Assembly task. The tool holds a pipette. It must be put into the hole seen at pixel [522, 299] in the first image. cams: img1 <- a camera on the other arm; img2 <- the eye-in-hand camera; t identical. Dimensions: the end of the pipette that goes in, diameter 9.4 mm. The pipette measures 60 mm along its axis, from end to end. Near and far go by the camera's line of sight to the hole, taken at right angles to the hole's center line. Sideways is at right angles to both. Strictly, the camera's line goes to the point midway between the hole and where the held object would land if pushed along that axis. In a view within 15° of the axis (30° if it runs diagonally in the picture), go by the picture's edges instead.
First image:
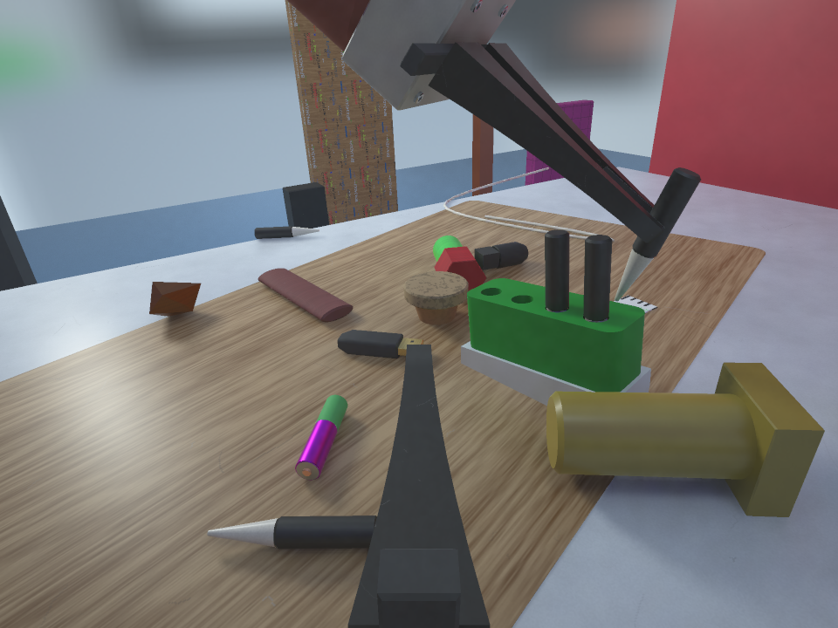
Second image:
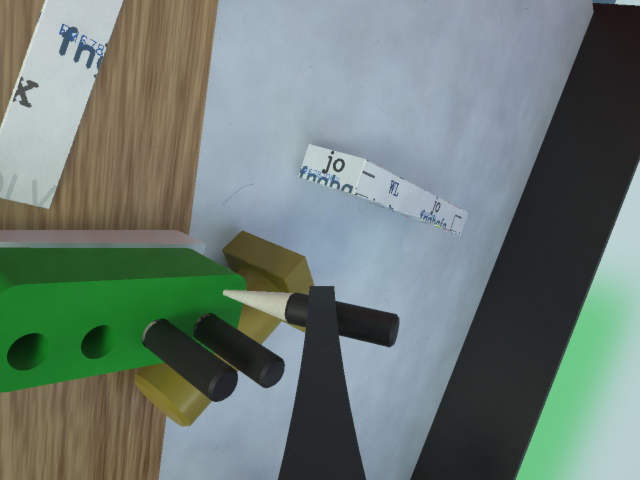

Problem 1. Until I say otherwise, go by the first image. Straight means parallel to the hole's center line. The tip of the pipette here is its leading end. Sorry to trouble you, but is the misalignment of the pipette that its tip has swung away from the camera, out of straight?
Yes
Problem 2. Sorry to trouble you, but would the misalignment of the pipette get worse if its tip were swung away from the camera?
Yes
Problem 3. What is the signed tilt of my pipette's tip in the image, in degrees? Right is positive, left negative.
-22°
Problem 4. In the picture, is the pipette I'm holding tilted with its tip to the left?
Yes
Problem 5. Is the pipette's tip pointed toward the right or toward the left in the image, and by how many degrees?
Toward the left, 22°
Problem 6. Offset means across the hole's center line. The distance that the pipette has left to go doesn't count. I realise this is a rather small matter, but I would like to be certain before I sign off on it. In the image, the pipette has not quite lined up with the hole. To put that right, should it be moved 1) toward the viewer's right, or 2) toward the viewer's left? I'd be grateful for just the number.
2
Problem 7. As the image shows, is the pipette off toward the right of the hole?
Yes
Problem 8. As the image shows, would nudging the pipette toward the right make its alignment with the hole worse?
Yes
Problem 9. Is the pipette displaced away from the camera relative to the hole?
No
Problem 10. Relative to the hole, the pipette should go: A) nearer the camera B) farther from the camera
B
